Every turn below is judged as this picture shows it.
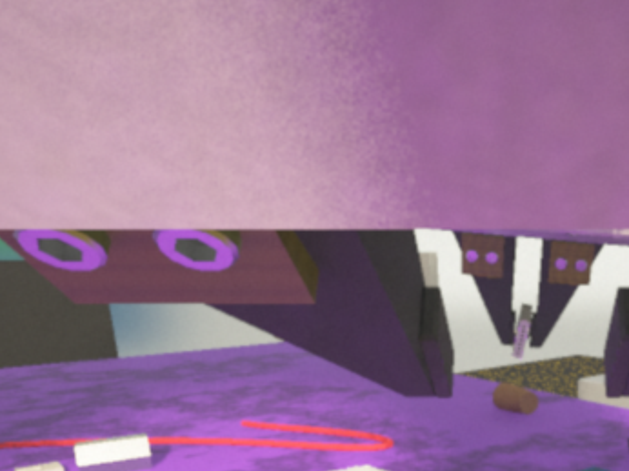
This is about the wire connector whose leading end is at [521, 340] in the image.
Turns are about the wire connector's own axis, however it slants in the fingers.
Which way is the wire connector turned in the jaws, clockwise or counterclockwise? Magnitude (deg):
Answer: 9 degrees clockwise
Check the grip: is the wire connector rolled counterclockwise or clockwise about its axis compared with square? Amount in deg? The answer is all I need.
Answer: 9 degrees clockwise
